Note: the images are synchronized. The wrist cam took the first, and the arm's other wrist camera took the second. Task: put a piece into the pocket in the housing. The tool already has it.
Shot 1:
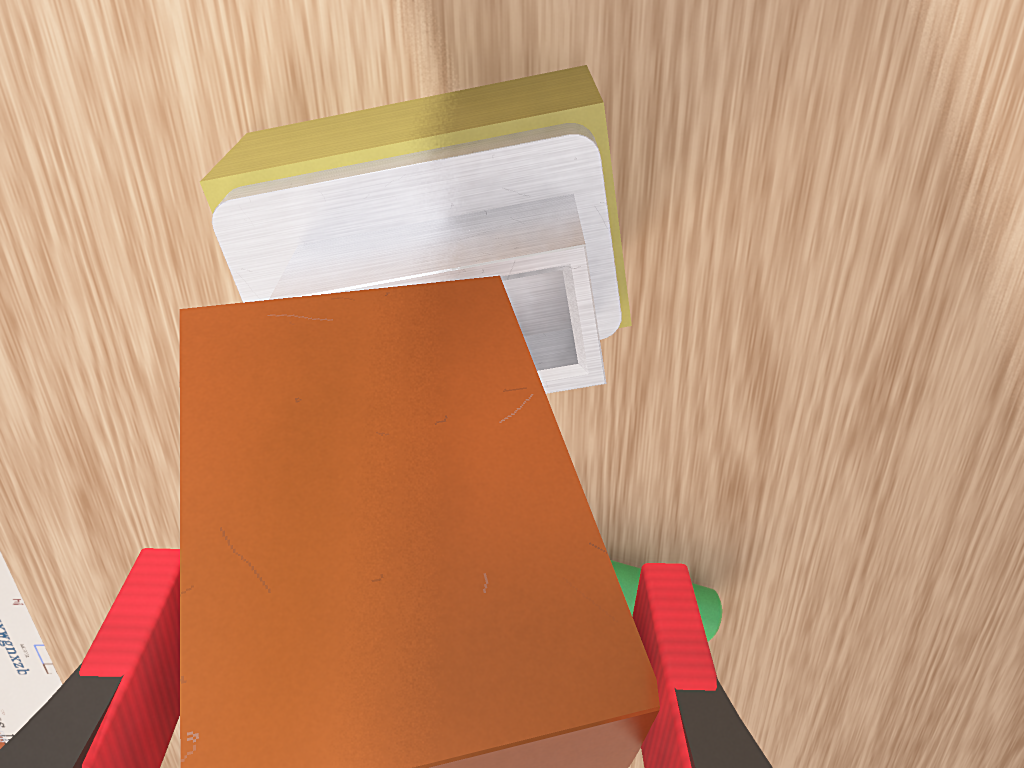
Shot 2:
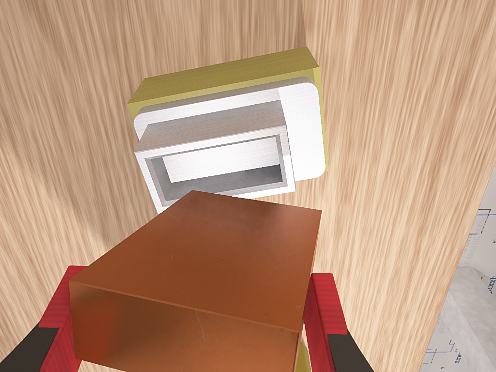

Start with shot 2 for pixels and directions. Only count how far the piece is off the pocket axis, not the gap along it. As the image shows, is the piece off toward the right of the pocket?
Yes
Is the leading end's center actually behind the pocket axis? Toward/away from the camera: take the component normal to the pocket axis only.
Yes
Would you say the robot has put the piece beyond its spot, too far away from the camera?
Yes
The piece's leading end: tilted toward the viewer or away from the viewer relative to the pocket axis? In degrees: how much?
Away, 16°
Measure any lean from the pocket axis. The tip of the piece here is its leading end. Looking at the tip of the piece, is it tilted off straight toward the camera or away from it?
Away
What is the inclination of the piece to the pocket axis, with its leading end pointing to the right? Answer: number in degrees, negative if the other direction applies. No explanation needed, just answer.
15
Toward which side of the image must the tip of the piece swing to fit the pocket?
Left
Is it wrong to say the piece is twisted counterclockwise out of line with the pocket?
Yes
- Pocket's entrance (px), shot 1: (442, 345)
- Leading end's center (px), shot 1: (350, 335)
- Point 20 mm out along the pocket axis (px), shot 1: (437, 392)
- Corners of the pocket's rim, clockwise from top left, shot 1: (300, 320), (563, 273), (579, 368), (333, 409)
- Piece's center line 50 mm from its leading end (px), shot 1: (393, 556)
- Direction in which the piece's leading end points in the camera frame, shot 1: [-0.26, -0.73, 0.63]
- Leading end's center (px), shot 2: (252, 224)
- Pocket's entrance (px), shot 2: (217, 172)
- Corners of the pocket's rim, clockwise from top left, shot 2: (149, 161), (275, 138), (283, 183), (165, 203)
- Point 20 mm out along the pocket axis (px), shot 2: (215, 196)
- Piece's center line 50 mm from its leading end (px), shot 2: (218, 277)
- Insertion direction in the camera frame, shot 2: [-0.01, -0.53, 0.85]
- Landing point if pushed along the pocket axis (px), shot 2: (251, 197)
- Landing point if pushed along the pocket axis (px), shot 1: (365, 288)
